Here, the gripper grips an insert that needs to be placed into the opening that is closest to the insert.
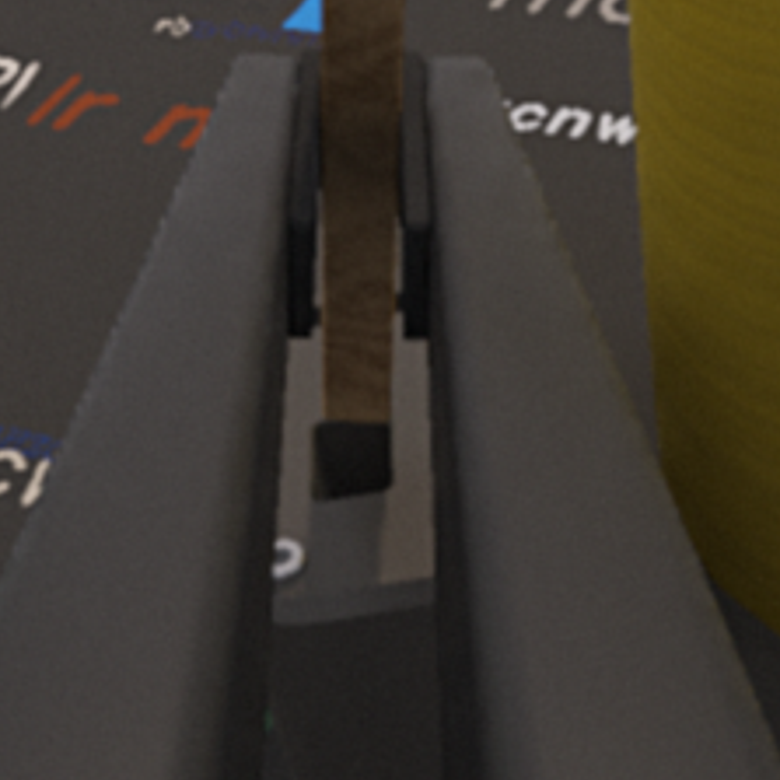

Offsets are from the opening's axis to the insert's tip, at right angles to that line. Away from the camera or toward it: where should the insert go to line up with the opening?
Toward it
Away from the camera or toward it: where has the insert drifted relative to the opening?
Away from it
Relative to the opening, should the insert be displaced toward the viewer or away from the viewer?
Toward the viewer
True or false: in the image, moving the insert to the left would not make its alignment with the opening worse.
True
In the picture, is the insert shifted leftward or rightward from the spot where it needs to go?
It's shifted rightward.
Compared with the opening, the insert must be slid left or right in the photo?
Left
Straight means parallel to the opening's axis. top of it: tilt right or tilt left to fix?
left
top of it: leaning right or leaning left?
right
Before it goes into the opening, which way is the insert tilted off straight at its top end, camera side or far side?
Camera side
